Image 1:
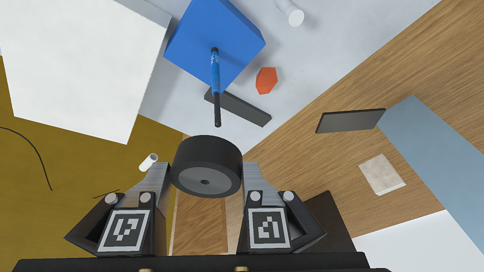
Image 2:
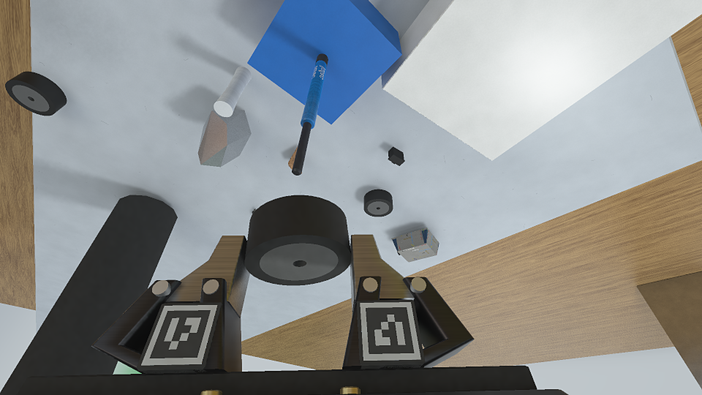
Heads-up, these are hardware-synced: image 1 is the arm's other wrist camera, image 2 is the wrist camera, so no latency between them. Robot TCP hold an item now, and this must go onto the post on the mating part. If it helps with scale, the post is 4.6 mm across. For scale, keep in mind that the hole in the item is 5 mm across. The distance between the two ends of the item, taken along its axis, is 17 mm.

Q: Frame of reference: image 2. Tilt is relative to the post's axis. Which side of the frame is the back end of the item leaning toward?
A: Right
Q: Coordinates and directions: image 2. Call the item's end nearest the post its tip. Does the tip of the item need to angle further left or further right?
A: Further right
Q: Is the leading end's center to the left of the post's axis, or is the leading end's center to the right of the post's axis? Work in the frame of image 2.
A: Right
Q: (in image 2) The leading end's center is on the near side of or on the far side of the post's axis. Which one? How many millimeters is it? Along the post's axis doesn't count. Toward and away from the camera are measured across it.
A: Far side, 0.8 mm
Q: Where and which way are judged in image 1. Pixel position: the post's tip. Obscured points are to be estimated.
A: [218, 126]
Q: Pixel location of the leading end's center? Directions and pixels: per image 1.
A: [210, 156]
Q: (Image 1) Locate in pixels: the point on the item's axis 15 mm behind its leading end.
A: [205, 178]
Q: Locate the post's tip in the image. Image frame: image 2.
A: [296, 173]
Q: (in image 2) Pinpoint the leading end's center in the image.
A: [299, 224]
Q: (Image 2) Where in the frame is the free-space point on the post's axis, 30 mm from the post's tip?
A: [283, 227]
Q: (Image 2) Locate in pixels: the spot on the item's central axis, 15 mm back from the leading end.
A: [299, 258]
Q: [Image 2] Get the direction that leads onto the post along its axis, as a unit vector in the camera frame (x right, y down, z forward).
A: [0.05, -0.76, 0.65]
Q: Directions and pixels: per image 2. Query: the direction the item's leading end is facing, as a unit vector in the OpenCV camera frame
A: [-0.11, -0.76, 0.64]
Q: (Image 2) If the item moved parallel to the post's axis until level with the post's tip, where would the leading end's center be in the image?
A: [308, 177]
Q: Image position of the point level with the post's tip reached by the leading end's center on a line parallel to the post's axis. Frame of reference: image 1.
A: [210, 124]
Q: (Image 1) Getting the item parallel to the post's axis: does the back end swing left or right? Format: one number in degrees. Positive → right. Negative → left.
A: +9
